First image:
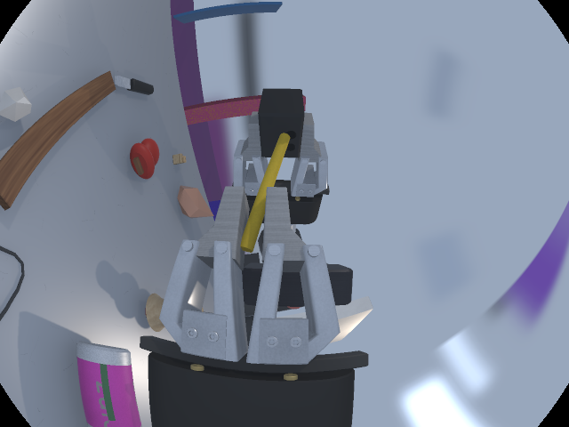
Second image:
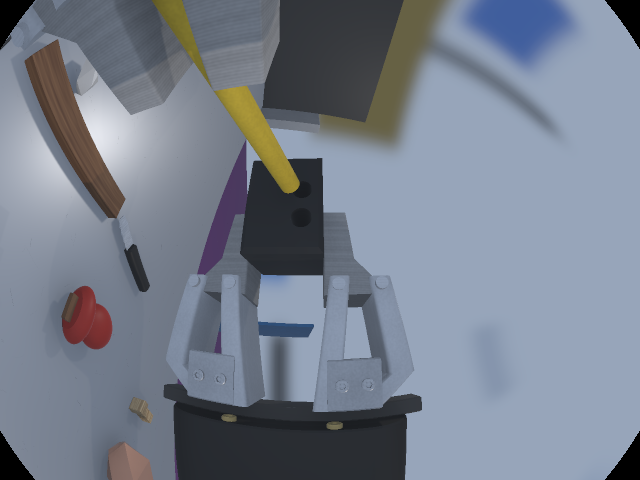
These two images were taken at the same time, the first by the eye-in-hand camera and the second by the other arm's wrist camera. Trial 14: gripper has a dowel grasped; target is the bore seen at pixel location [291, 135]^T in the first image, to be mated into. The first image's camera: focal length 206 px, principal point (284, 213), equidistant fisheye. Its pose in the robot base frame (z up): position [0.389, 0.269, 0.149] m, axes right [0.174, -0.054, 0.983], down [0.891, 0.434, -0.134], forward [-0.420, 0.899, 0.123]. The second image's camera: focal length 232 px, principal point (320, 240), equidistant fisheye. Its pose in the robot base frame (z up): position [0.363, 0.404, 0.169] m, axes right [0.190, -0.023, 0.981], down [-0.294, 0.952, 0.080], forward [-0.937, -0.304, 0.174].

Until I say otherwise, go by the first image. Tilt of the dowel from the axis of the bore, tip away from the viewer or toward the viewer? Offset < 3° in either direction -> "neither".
neither
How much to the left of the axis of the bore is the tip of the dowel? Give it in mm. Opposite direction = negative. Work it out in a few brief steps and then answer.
Tip at (284, 137), bore at (291, 135)
Gap along the axis ≈ 2.7 mm
Pushed straight in, it lands at (284, 134)
Its miss has a component of 6.1 px to the left
Scale that way ≈ 1.53 px/mm
Offset = 6.1 / 1.53 = 4.0 mm
Answer: 4.0
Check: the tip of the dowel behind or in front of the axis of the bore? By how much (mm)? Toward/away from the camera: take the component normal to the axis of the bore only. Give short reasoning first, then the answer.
The first image: tip at (284, 137), bore at (291, 135)
The second image: tip at (290, 184), bore at (302, 189)
Let g be the gap along the axis, d the offset away from the first image's camera, and s the offset to the right in the first image
s ≈ -4.0 mm
In the first image it looks 1.4 mm out along the axis: 0.64 g + 0.77 d + 0.02 s = 1.4
In the second image it looks 2.1 mm out along the axis: 0.55 g - 0.83 d - 0.08 s = 2.1
Solving: g = 2.7 mm, d = -0.3 mm
Answer: In front, 0.3 mm
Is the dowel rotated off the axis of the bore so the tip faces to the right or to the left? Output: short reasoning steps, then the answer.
Tip at (284, 137)
50 mm back along its center line: (261, 201)
If it were straight, that would be at (283, 203)
The difference has a component of 21.7 px to the left
At about 1.99 px/mm, that's 21.7 / 1.99 = 10.9 mm
Its tail end leans asin(10.9 / 50) = 13° that way, so its tip points to the right
Answer: Right
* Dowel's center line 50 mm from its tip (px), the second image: (213, 61)
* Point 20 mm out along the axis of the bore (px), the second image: (297, 152)
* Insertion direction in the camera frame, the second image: [0.00, 0.35, 0.94]
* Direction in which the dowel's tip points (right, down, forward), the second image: [0.22, 0.33, 0.92]
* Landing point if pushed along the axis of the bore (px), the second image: (291, 189)
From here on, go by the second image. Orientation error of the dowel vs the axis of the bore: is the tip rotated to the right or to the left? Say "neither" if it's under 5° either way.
Right
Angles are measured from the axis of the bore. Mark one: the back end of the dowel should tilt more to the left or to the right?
right
